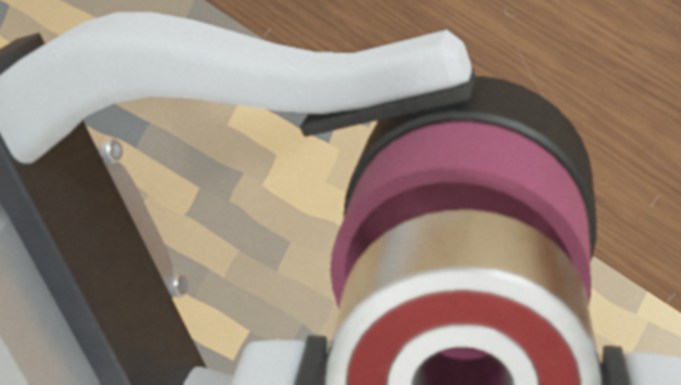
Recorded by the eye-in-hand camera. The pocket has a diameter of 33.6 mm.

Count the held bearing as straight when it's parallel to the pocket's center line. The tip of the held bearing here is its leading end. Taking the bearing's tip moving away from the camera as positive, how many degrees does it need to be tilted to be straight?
-3°
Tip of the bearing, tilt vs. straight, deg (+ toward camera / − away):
-3°
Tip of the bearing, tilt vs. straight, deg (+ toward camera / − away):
-3°
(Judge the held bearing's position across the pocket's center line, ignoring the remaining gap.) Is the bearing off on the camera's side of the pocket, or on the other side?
the camera's side
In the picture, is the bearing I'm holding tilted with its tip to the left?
Yes
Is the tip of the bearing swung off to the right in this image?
No.
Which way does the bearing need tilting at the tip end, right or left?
Right
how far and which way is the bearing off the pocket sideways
2 mm right
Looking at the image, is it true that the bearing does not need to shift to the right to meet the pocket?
Yes
